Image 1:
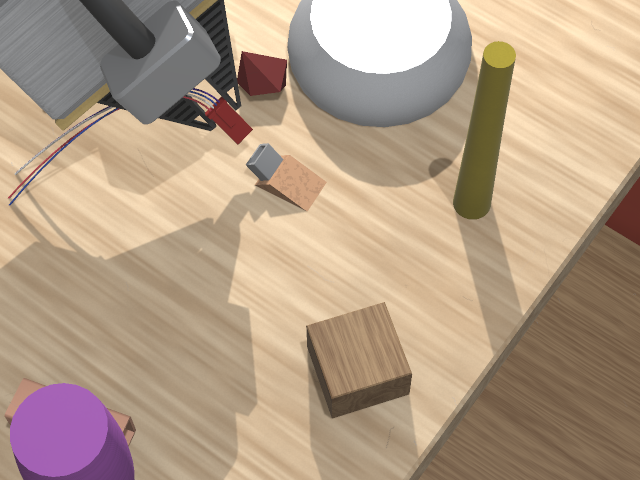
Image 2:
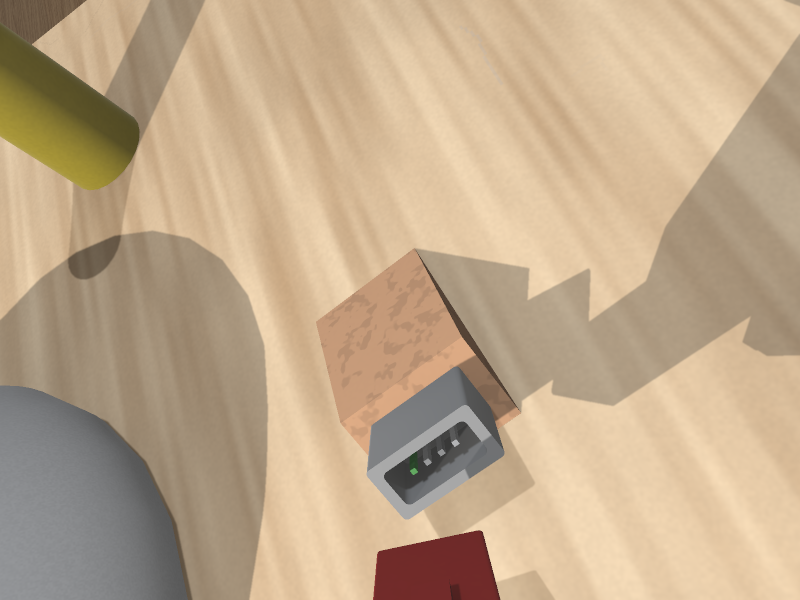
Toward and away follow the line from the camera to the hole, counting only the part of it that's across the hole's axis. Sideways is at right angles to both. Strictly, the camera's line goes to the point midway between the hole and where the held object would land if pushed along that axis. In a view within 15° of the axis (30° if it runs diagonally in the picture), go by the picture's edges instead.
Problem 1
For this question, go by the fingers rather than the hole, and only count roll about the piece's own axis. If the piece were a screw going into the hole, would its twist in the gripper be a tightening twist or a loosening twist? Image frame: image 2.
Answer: It would be a loosening twist of 13 degrees.

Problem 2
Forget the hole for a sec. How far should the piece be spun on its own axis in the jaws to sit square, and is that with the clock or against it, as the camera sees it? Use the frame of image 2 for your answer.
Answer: 13 degrees with the clock

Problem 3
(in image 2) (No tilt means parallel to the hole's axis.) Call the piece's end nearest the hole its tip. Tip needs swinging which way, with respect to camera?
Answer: Toward the camera.

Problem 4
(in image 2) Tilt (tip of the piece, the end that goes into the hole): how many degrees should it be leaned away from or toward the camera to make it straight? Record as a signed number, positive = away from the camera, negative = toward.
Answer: -10°

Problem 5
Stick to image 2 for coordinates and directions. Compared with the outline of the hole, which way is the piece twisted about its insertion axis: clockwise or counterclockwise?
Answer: It's twisted clockwise.

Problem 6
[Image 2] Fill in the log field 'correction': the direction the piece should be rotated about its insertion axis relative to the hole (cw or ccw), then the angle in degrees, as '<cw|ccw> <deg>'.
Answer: ccw 25

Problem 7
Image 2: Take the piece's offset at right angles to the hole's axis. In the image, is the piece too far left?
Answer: Yes

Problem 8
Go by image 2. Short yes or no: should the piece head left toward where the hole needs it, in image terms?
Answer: No

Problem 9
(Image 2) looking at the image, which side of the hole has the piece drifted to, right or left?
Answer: left

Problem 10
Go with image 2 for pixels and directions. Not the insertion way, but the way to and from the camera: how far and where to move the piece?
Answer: 5.4 mm closer to the camera

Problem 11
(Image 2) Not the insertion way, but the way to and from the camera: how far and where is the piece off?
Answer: 5.4 mm too far from the camera

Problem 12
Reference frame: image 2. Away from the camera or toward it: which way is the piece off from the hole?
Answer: away
